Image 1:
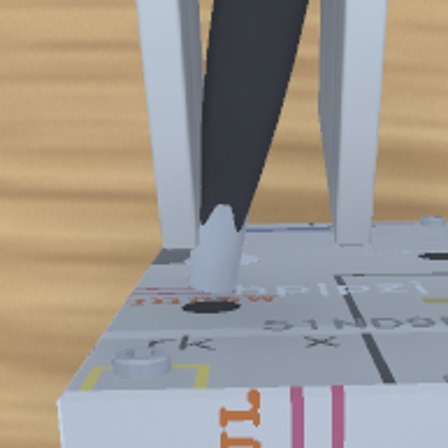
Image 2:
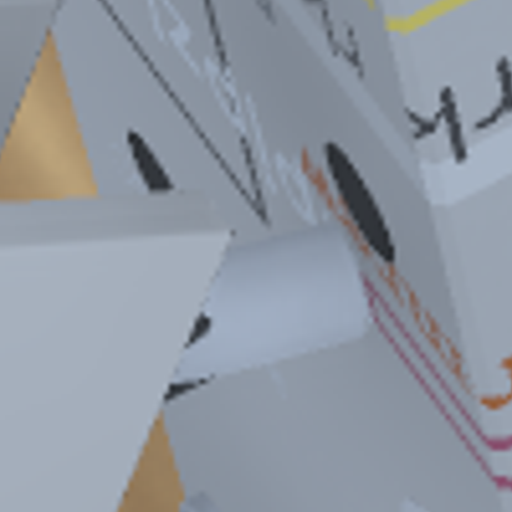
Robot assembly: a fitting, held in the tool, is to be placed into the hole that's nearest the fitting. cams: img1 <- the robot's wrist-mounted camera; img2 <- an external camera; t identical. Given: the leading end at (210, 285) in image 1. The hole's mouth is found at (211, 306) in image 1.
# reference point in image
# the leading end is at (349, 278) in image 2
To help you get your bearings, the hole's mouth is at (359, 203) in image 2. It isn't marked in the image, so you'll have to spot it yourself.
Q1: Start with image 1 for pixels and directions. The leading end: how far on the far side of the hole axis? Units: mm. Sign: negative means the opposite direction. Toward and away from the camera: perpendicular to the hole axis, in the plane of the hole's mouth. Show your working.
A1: Image 1: leading end at (210, 285), hole at (211, 306)
Image 2: leading end at (349, 278), hole at (359, 203)
Let g be the gap along the axis, d the offset away from image 1's camera, and s the offset to the right in image 1
s ≈ 0.0 mm
In image 1 it looks 2.2 mm out along the axis: 0.98 g + 0.21 d = 2.2
In image 2 it looks 2.7 mm across the axis (down is positive): 0.66 d - 0.75 s = 2.7
Solving: g = 1.4 mm, d = 4.1 mm
Answer: 4.1

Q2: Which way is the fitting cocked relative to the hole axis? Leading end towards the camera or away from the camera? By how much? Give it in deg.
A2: away, 7°
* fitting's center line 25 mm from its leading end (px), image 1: (252, 46)
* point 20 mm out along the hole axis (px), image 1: (204, 105)
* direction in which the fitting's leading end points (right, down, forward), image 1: [-0.17, 0.92, 0.35]
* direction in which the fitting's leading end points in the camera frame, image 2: [0.93, -0.27, 0.25]
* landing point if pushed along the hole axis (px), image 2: (376, 264)
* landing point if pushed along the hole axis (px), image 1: (211, 298)

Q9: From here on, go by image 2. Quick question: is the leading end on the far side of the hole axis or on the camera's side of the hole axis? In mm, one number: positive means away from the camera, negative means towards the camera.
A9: 3.1

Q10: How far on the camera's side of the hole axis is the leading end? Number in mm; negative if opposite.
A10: -3.1

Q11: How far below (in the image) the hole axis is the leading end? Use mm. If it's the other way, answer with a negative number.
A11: 2.7

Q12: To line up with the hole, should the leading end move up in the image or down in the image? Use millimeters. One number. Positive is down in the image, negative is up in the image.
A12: -2.7
